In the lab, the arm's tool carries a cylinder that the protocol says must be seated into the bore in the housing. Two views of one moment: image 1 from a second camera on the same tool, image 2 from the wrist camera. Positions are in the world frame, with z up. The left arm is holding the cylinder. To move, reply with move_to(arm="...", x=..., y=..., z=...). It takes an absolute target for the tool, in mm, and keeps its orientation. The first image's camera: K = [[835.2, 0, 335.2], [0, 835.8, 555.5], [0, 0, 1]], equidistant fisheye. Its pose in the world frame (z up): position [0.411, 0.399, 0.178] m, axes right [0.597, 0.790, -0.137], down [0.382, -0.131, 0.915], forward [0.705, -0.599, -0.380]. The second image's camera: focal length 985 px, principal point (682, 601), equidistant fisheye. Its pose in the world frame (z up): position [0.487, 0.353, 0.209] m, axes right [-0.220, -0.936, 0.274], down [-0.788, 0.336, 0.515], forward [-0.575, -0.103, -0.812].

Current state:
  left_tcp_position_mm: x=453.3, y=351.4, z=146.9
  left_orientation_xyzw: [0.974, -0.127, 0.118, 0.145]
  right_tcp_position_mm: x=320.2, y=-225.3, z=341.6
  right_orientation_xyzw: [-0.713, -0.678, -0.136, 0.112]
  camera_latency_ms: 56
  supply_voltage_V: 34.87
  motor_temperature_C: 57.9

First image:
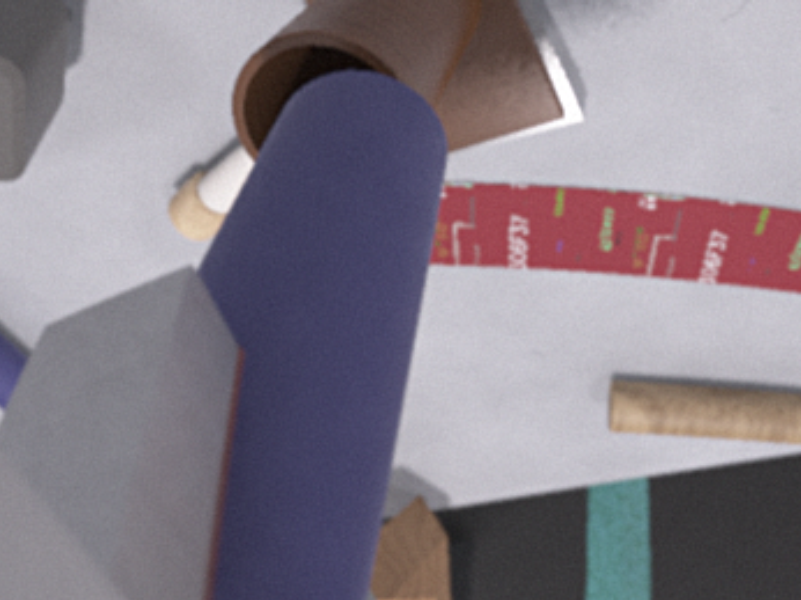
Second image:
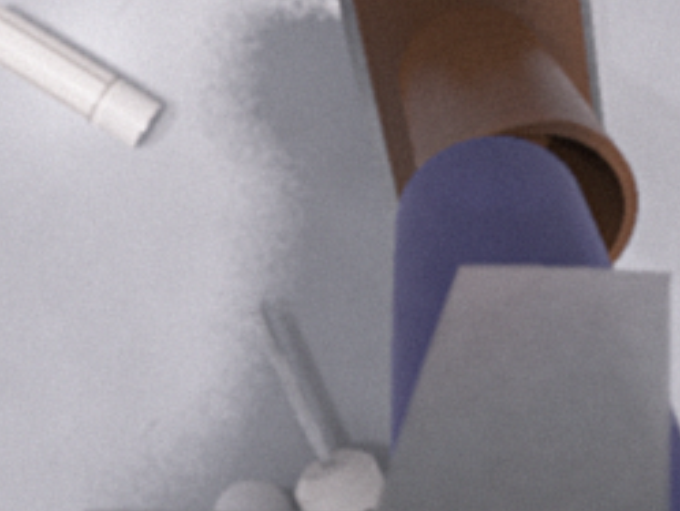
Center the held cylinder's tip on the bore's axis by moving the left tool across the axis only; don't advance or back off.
move_to(arm="left", x=448.9, y=345.1, z=145.8)
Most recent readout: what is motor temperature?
57.9 C
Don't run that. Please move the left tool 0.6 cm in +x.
move_to(arm="left", x=459.3, y=351.4, z=146.9)
